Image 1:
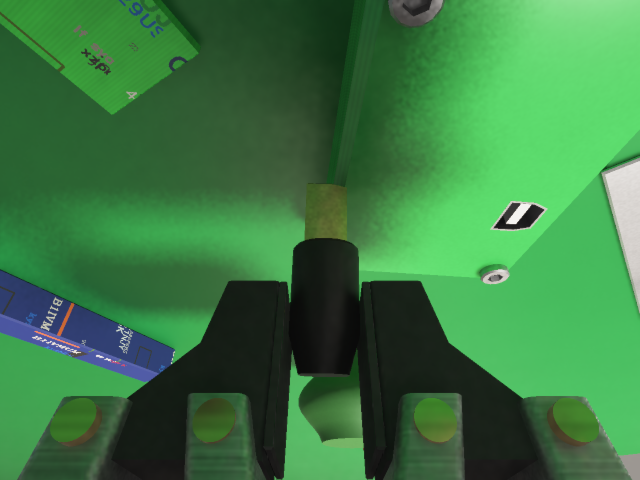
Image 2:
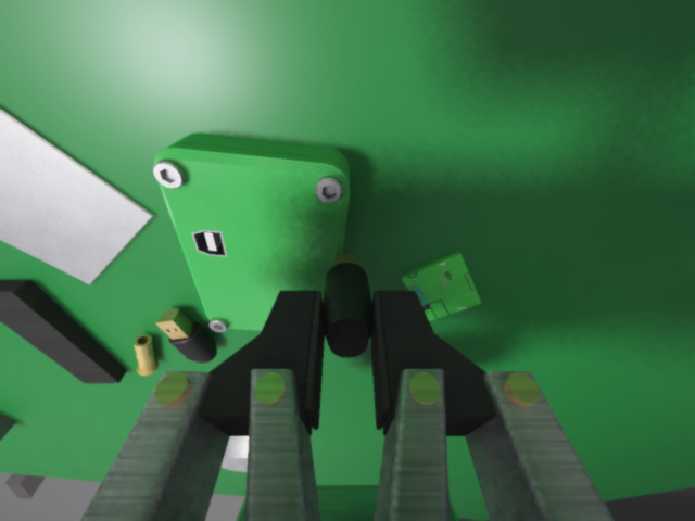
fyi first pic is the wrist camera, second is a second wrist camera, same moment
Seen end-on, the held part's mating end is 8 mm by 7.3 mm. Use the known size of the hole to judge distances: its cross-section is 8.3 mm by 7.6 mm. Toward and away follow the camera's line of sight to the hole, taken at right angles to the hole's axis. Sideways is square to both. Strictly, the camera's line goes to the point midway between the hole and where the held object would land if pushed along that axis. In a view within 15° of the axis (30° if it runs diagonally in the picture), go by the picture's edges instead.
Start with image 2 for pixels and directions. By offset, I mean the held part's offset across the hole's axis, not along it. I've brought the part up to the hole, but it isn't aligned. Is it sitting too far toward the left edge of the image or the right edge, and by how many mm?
The right edge, 40.2 mm
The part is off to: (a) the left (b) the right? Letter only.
b
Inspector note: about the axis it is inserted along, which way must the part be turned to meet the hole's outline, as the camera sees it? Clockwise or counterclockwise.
clockwise
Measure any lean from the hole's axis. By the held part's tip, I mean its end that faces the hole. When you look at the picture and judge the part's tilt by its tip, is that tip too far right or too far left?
The tip is too far right.
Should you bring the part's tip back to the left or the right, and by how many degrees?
The left, 5°
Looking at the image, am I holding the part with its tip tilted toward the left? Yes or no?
No
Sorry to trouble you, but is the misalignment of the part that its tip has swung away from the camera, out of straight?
Yes
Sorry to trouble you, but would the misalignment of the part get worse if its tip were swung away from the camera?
Yes
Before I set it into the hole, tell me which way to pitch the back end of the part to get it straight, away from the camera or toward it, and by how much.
Away from the camera by 13°
